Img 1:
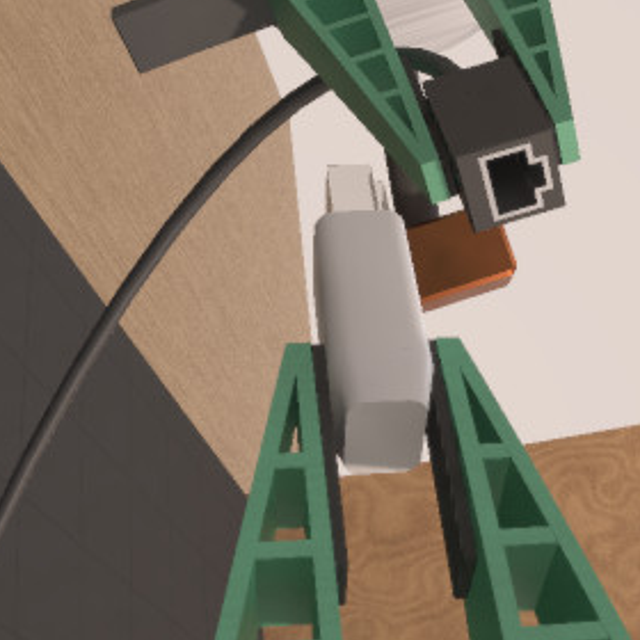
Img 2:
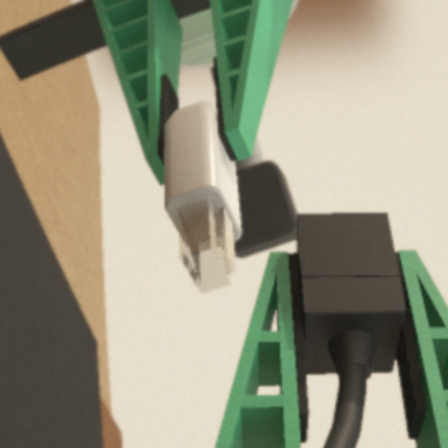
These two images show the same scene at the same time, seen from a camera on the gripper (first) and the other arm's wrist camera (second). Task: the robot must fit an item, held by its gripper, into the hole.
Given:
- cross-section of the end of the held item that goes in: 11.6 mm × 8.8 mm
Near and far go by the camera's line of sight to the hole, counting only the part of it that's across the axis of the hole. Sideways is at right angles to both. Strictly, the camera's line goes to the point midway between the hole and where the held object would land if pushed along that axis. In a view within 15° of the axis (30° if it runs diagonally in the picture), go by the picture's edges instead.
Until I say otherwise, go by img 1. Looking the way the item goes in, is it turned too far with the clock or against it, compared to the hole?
With it
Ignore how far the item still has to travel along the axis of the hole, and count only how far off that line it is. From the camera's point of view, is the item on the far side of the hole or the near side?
The near side
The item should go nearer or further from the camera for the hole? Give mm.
Further, 11.6 mm.
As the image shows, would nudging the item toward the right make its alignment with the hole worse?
No
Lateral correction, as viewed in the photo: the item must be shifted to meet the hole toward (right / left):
Right
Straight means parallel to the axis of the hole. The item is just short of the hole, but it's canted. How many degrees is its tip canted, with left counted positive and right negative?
-4°
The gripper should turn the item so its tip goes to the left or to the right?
So the tip goes to the left.
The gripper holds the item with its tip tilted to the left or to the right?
The tip is tilted to the right.
